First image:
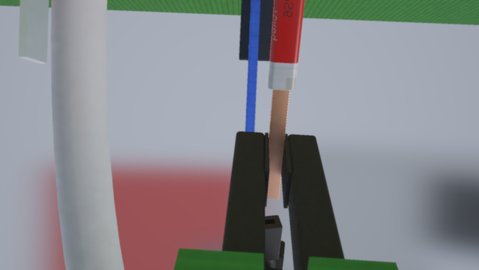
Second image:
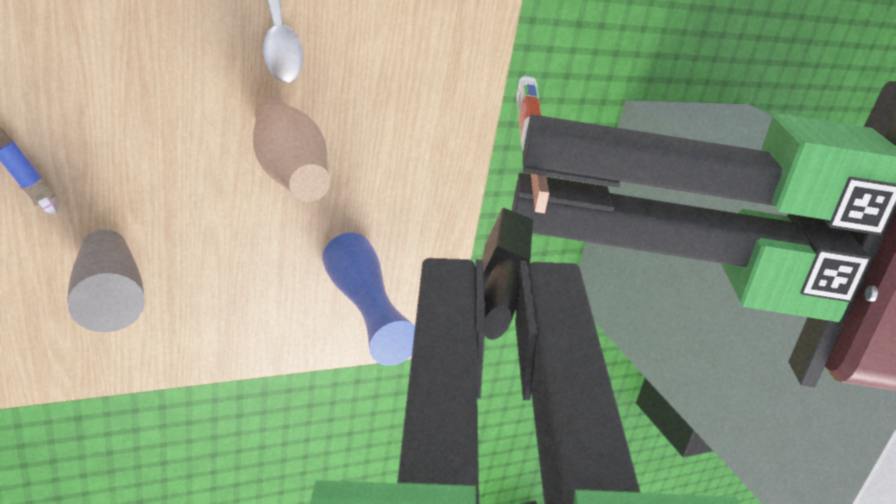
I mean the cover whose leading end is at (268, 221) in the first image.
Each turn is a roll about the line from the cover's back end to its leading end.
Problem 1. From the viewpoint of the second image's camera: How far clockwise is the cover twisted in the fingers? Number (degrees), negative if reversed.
19
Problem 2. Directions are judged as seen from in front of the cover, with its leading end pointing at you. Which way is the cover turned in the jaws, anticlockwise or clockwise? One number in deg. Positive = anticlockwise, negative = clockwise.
19
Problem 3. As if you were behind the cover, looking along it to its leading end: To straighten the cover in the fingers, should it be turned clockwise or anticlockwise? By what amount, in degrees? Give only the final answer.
anticlockwise, 19 degrees
